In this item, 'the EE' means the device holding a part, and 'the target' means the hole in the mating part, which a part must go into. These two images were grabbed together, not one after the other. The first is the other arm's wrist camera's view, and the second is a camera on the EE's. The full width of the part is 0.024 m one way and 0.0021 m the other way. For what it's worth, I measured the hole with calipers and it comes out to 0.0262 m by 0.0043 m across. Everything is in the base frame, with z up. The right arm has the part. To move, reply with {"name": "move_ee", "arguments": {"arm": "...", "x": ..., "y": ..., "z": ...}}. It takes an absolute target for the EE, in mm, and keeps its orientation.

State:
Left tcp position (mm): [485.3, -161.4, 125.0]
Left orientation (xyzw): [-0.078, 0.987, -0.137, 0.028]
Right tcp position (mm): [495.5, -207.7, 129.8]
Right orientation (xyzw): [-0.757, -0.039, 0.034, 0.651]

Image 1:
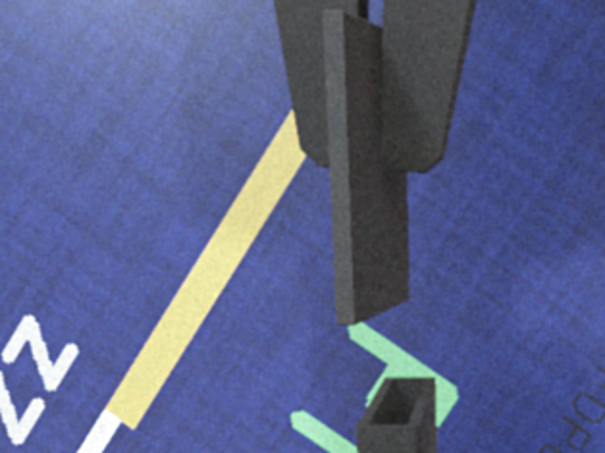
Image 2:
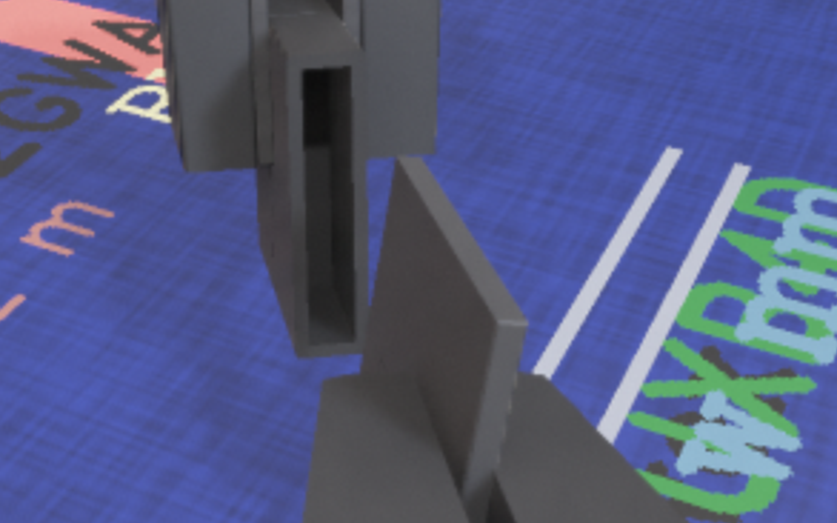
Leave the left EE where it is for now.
{"name": "move_ee", "arguments": {"arm": "left", "x": 485.3, "y": -161.4, "z": 125.0}}
